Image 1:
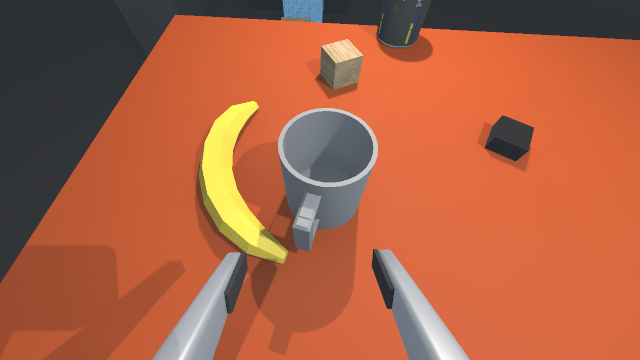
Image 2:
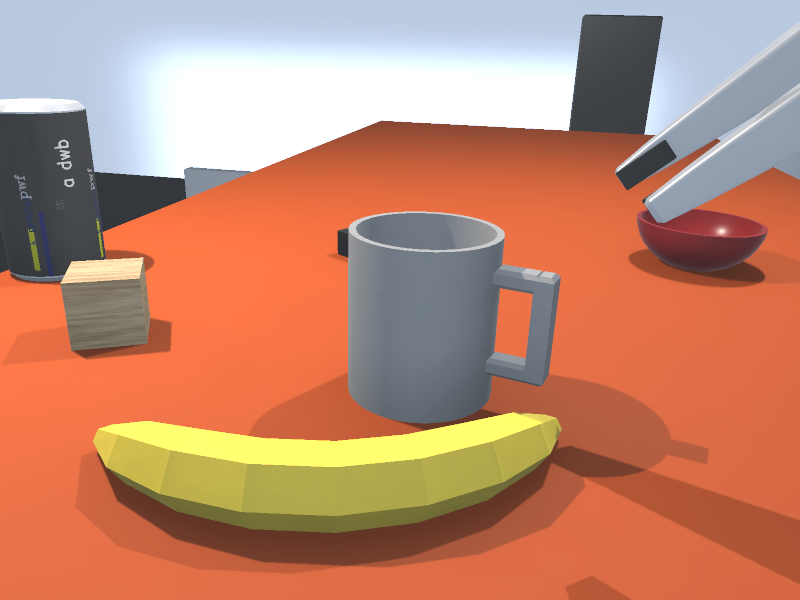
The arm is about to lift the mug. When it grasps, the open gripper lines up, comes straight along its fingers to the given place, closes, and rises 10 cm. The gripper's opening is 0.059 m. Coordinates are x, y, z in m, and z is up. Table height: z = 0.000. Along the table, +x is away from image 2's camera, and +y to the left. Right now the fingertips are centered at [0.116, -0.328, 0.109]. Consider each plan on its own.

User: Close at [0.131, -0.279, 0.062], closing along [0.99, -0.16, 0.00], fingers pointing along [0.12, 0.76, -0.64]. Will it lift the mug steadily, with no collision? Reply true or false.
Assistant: true

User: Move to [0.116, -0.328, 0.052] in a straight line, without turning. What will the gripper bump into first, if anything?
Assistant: Nothing

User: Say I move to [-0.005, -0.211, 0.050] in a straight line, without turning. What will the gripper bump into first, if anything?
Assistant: Nothing

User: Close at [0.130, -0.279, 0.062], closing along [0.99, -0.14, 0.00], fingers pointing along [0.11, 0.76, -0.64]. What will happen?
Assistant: It's held firmly, and lifts cleanly.

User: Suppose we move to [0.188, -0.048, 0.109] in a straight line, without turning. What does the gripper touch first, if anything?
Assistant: Nothing

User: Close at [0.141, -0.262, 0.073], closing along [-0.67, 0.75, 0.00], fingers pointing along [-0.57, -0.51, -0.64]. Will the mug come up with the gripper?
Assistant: Yes.

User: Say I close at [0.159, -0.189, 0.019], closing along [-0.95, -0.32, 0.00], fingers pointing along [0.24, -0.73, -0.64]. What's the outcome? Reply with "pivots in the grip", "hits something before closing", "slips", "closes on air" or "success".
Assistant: closes on air

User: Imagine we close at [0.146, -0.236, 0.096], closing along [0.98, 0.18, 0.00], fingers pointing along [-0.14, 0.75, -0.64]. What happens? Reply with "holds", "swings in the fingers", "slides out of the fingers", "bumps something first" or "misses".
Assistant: misses

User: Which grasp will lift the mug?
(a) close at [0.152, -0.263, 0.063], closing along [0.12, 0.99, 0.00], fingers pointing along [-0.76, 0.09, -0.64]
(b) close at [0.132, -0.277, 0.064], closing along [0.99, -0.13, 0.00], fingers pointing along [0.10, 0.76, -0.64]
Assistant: (b)

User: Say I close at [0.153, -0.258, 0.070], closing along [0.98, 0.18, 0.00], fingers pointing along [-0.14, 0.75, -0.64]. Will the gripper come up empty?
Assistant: Yes
